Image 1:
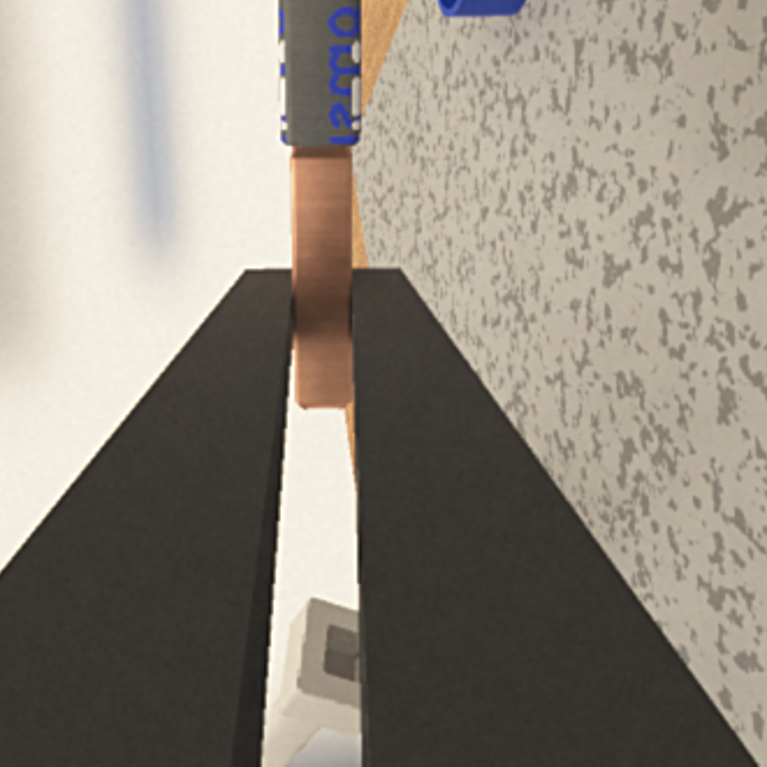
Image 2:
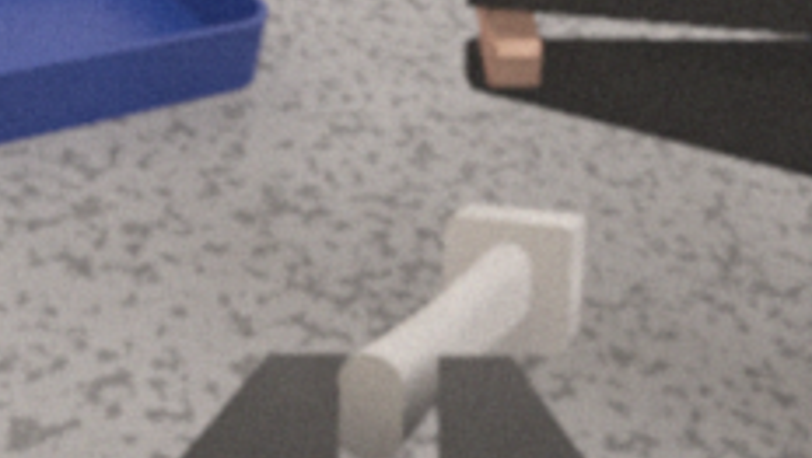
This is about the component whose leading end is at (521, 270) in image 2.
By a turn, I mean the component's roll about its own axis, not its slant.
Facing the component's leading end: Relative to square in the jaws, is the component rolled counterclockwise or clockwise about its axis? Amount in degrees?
Counterclockwise, 2°
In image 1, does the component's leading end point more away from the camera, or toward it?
Toward
